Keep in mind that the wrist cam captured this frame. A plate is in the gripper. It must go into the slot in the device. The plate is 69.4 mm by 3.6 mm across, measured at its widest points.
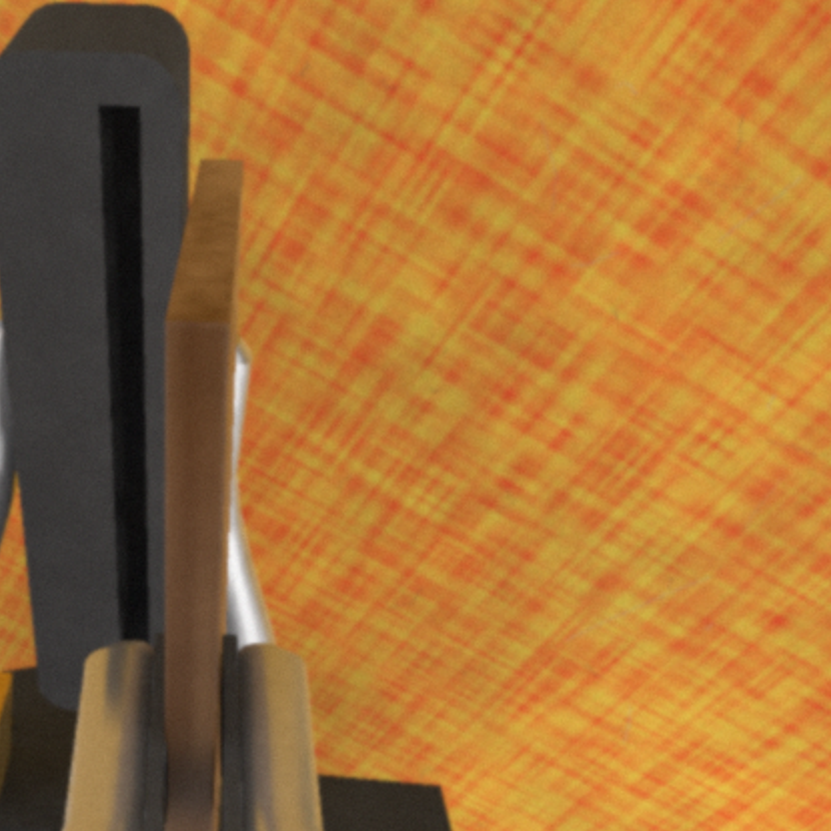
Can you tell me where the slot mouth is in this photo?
(128, 427)

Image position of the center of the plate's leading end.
(212, 510)

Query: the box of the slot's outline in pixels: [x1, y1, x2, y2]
[98, 105, 149, 657]

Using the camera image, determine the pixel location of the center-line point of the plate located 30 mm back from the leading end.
(195, 713)

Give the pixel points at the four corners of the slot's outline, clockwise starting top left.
(98, 105), (140, 106), (149, 657), (119, 656)

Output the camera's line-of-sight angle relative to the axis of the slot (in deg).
31 degrees

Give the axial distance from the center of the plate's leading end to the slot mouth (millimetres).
15.5 mm

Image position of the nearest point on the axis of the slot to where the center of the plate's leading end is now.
(116, 505)

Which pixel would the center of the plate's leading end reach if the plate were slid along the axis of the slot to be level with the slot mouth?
(214, 432)

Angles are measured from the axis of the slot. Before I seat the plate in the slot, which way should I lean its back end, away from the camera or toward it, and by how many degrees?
Away from the camera, by 3 degrees.

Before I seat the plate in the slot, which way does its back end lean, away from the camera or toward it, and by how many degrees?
Toward the camera, by 3 degrees.

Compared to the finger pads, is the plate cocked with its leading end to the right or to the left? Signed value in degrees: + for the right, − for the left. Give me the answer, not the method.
3

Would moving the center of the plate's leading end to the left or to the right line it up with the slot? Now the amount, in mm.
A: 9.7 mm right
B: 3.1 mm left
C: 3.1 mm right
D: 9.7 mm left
D

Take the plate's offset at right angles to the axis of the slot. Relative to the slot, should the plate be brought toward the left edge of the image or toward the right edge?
It should be brought toward the left edge.

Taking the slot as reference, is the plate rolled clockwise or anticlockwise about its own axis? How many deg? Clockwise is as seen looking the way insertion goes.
0 degrees

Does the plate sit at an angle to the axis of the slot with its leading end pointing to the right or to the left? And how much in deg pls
right, 2 degrees

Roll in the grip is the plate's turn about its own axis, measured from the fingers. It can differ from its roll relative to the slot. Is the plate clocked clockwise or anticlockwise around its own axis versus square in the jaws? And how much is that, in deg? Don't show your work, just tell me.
0 degrees
